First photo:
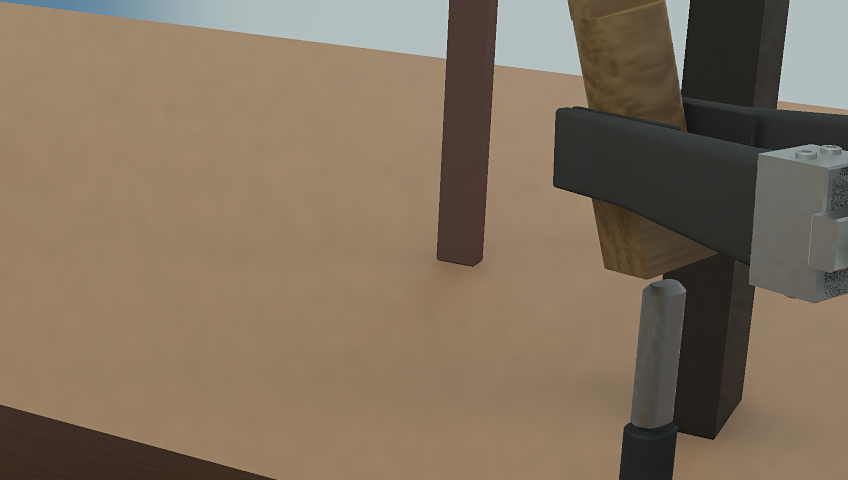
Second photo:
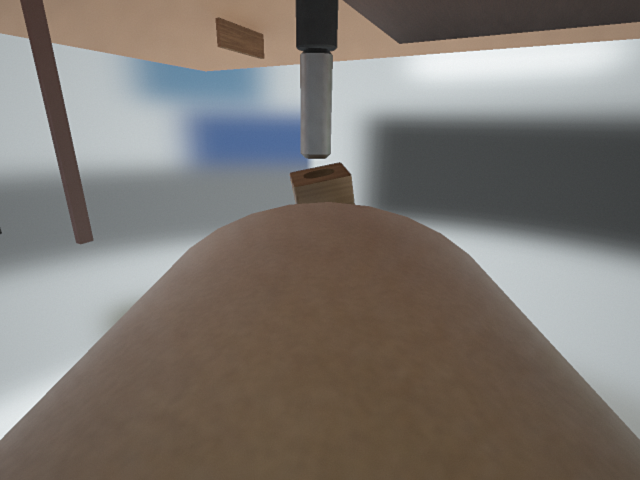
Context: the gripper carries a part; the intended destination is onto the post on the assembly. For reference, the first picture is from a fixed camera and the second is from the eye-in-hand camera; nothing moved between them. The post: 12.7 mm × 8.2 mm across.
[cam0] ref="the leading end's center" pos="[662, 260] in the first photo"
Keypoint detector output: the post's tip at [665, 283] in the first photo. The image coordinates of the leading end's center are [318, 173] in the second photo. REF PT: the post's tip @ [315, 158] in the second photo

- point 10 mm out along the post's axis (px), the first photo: [668, 246]
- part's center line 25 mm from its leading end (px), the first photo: [646, 167]
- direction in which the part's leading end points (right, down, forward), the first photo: [0.21, 0.95, 0.24]
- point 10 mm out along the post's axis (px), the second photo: [315, 182]
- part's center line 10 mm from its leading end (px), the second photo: [322, 195]
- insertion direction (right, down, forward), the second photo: [0.01, -0.95, -0.32]
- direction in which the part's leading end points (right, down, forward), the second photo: [-0.15, -0.86, -0.49]
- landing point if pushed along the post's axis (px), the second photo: [319, 158]
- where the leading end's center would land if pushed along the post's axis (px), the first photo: [660, 283]
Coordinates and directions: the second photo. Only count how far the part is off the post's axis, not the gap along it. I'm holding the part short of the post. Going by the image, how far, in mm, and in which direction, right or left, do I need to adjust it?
1.4 mm, left
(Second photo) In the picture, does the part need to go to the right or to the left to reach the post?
It needs to go to the left.
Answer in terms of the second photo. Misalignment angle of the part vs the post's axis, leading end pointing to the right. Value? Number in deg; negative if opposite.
-9.7
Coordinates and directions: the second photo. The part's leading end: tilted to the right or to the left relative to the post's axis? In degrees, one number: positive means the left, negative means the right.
9.7
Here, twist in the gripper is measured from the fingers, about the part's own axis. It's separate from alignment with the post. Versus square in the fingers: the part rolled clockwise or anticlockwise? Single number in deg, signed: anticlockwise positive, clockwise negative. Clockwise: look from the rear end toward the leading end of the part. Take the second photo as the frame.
-12.1
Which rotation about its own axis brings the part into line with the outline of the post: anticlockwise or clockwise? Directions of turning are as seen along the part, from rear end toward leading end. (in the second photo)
anticlockwise
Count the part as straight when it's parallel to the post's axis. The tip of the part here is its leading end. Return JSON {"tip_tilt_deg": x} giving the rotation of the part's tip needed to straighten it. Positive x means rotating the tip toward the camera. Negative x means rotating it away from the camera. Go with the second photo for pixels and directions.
{"tip_tilt_deg": -11.1}
